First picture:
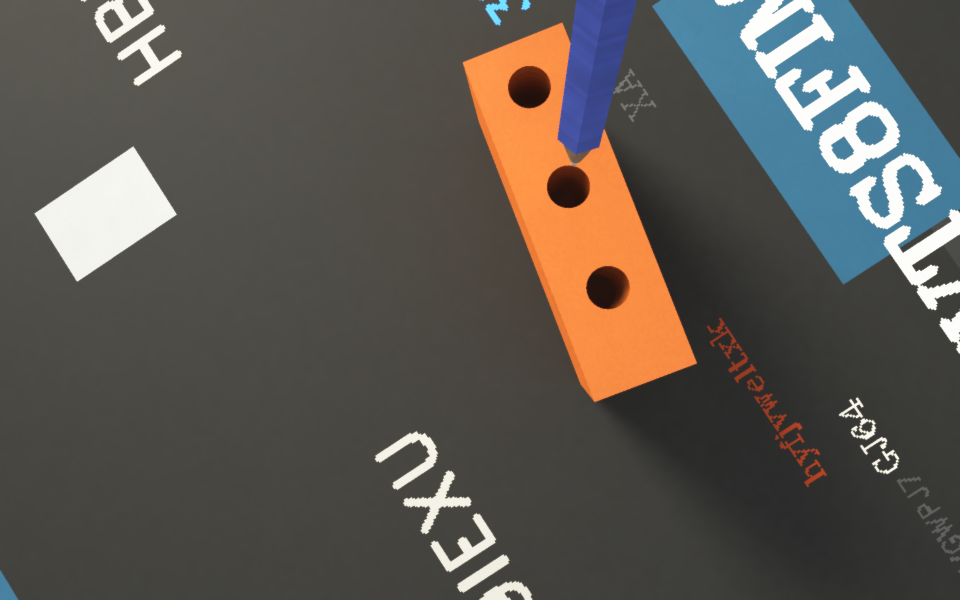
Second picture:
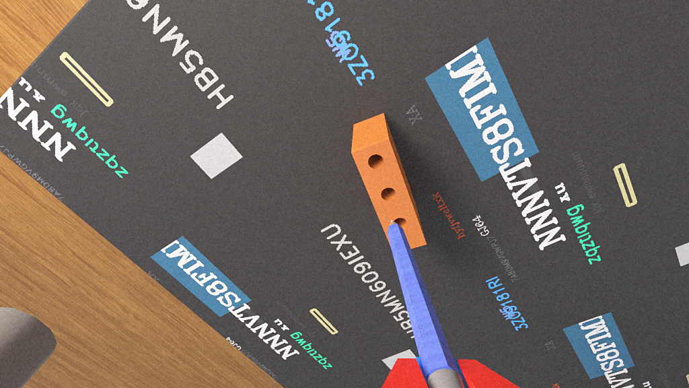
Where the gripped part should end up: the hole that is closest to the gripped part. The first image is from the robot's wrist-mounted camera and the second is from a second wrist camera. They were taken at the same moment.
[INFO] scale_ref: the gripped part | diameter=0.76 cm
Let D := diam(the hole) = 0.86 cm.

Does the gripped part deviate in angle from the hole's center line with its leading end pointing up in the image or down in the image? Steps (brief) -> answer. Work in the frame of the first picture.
Leading end at (574, 164)
30 mm back along its center line: (591, 78)
If it were straight, that would be at (584, 123)
The difference has a component of 46.6 px up in the image
At about 7.38 px/mm, that's 46.6 / 7.38 = 6.3 mm
Its tail end leans asin(6.3 / 30) = 12° that way, so its leading end points down in the image
So: Down
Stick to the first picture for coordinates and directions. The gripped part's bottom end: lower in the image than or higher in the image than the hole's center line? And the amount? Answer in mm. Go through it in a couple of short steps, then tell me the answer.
Leading end at (574, 164), hole at (568, 186)
Gap along the axis ≈ 27.0 mm
Pushed straight in, it lands at (568, 189)
Its miss has a component of 2.5 px down in the image
Scale that way ≈ 5.01 px/mm
Offset = 2.5 / 5.01 = 0.5 mm
So: Lower, 0.5 mm
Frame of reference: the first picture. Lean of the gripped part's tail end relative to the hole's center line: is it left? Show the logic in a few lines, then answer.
Leading end at (574, 164)
30 mm back along its center line: (591, 78)
If it were straight, that would be at (584, 123)
The difference has a component of 7.2 px right
At about 7.48 px/mm, that's 7.2 / 7.48 = 1.0 mm
Its tail end leans asin(1.0 / 30) = 2° that way, so its leading end points left
So: No
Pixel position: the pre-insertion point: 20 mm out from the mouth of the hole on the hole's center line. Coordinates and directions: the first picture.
(572, 168)
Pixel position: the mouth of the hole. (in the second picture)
(388, 194)
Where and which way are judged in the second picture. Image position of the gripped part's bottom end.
(391, 220)
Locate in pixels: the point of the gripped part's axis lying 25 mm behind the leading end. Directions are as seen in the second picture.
(398, 241)
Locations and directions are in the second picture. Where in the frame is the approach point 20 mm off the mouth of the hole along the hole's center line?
(391, 212)
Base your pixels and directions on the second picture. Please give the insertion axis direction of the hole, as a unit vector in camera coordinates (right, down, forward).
[0.05, -0.48, 0.88]
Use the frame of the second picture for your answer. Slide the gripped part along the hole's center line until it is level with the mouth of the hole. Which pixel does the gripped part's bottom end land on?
(388, 195)
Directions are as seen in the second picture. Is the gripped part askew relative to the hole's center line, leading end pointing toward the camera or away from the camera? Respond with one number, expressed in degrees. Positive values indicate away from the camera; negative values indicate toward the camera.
12
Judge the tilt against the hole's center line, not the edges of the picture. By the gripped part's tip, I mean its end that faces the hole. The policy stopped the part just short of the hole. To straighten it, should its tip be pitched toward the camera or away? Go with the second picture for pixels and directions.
Its tip should be pitched toward the camera.
